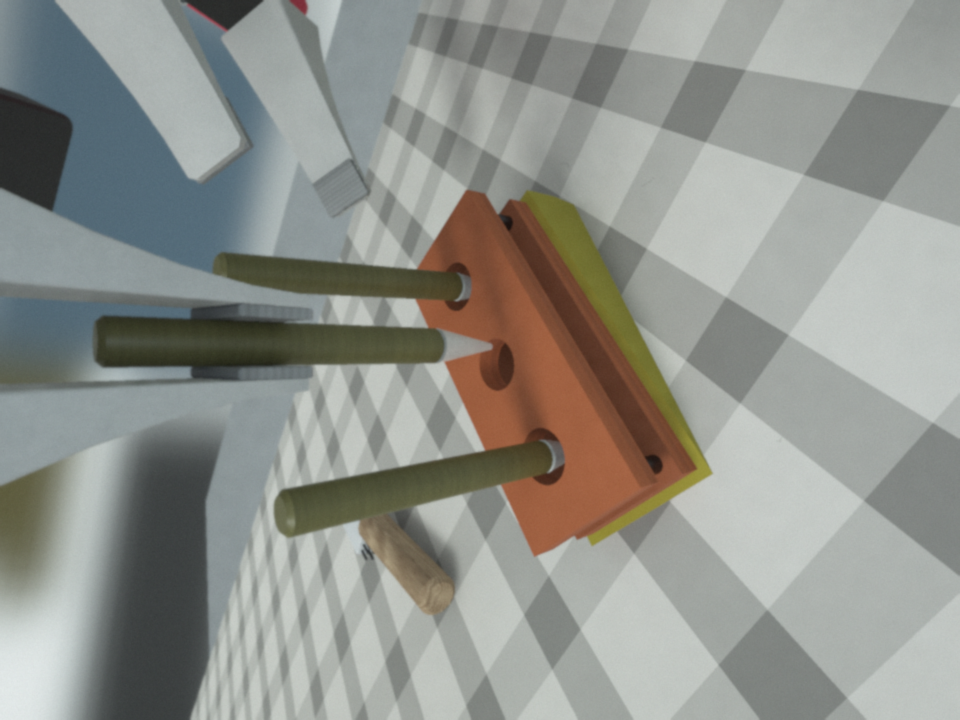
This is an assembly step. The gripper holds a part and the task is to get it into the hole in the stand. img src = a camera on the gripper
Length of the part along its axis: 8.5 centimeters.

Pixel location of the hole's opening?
(496, 364)
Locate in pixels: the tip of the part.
(490, 346)
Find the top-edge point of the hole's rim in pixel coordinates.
(495, 338)
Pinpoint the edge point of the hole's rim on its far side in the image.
(479, 365)
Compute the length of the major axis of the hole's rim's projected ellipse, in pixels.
52 px
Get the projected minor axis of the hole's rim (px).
35 px
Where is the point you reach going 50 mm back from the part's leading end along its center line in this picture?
(307, 344)
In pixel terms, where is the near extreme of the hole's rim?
(514, 364)
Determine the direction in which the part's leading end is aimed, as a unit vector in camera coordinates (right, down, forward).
[0.75, 0.00, 0.66]
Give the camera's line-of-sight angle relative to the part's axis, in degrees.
48.5°
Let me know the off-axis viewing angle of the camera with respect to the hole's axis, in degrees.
48.2°
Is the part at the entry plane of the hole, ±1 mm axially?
no
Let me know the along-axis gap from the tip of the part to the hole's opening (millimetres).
7 mm
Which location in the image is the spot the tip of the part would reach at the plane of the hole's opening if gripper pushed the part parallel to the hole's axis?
(510, 346)
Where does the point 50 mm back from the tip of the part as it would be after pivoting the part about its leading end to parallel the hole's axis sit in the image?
(306, 351)
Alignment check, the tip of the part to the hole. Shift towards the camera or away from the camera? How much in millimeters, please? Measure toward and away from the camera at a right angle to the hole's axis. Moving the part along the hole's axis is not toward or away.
away, 6 mm
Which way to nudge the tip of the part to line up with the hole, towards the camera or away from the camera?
away
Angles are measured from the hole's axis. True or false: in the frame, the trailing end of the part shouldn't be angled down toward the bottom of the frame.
False
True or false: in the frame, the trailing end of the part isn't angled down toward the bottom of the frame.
True
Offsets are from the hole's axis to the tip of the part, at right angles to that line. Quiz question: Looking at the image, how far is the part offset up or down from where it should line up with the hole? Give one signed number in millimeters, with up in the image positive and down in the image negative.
+5 mm
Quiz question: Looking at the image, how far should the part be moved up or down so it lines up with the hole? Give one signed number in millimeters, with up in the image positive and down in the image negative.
-5 mm
